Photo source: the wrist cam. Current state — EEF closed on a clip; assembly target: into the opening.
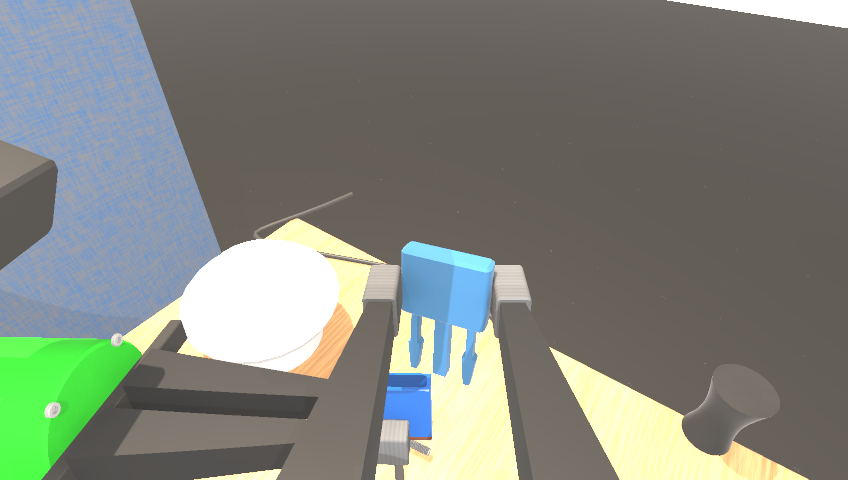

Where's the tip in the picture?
[441, 372]
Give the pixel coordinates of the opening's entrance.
[392, 380]
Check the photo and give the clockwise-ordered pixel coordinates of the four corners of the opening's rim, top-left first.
[358, 374], [427, 375], [426, 387], [356, 386]
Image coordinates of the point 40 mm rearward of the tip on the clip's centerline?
[446, 270]
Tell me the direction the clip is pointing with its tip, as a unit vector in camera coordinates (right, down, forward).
[-0.01, 0.88, 0.48]
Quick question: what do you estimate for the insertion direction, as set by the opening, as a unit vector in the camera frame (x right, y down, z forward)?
[0.04, 0.87, 0.49]
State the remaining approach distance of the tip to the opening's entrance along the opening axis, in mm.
7 mm
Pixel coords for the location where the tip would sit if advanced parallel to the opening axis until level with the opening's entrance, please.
[441, 387]
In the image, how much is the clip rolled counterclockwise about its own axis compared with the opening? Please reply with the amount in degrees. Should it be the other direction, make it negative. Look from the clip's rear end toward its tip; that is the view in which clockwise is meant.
-20
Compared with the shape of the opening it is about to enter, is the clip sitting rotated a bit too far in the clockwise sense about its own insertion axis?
Yes
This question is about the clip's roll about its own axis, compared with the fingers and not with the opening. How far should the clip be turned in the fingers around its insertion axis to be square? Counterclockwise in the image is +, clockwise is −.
20°
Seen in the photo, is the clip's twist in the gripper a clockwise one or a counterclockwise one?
It's a clockwise twist.
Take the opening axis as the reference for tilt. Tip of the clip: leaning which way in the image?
Left
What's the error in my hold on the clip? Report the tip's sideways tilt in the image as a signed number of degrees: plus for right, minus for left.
-3°
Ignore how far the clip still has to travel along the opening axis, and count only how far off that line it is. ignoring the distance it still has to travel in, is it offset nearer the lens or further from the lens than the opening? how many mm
nearer the lens, 4 mm
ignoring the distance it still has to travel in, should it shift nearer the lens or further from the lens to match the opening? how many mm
further from the lens, 4 mm
